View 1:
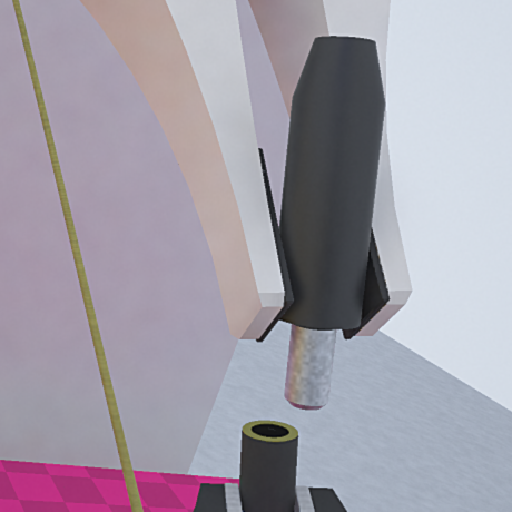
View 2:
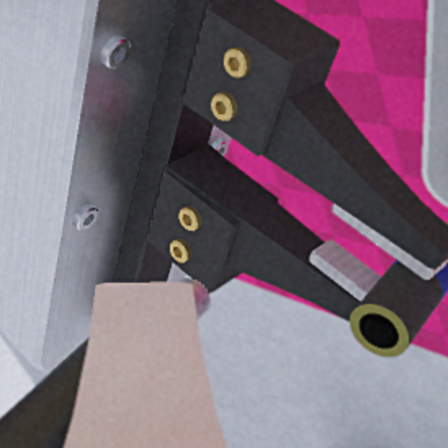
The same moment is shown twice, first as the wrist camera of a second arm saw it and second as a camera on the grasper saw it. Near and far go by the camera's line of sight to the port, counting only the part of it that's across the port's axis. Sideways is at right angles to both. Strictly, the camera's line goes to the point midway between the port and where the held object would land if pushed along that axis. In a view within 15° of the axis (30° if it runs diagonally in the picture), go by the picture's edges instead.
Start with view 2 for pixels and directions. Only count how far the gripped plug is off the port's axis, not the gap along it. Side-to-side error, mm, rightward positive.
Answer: -21.5 mm
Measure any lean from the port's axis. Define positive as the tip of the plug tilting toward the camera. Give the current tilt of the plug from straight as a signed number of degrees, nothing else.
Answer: 3
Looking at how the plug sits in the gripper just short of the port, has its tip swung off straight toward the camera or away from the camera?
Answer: Its tip has swung 3° toward the camera.
